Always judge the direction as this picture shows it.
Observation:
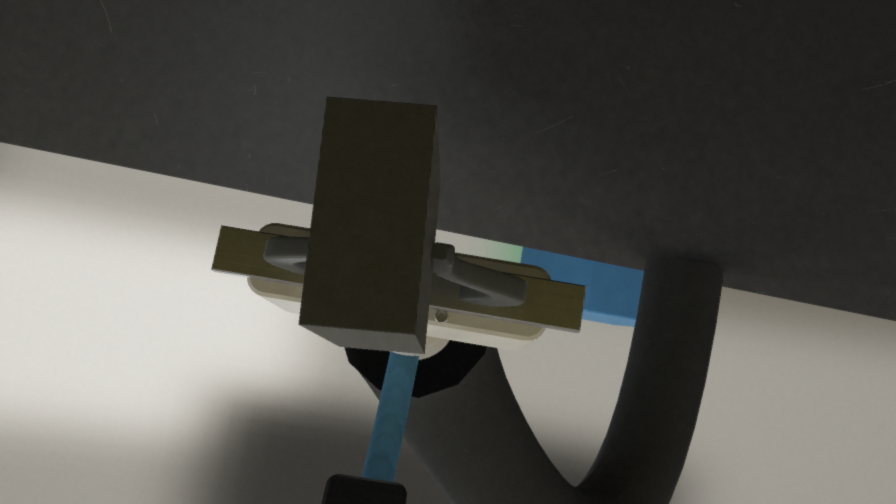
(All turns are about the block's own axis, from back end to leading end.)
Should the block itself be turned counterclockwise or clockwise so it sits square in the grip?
clockwise

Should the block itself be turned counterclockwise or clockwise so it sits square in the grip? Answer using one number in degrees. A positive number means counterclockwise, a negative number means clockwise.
-4.6
